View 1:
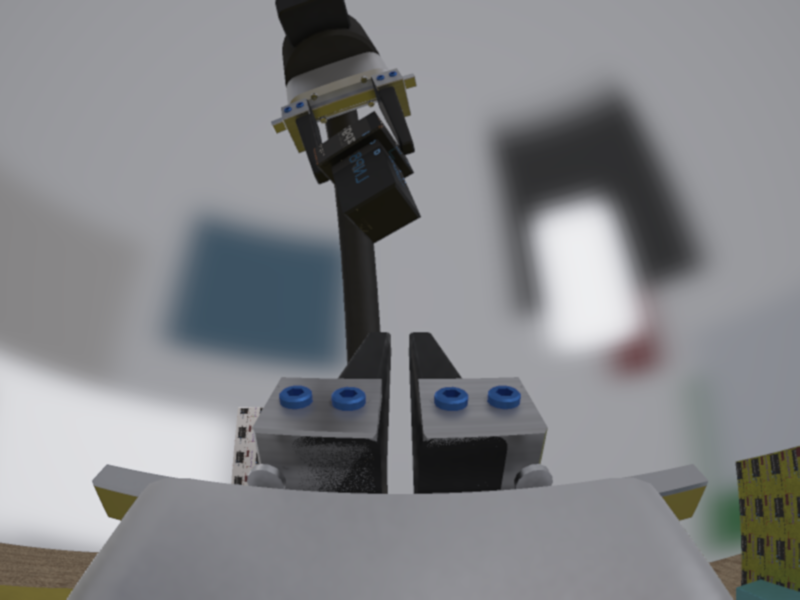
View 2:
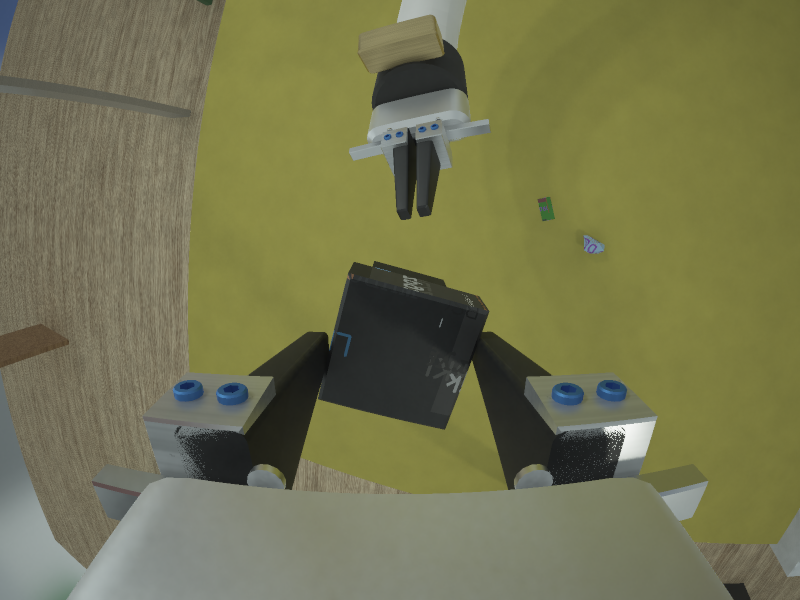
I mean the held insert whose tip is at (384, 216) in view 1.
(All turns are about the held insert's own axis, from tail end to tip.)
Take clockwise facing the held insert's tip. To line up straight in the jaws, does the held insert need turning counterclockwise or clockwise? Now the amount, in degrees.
Clockwise, 16°

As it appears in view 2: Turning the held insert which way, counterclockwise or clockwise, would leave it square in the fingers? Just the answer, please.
Counterclockwise

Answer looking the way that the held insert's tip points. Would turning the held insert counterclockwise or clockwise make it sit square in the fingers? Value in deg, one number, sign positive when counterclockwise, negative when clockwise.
16

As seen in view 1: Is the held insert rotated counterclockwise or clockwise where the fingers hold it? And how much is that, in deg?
Counterclockwise, 16°
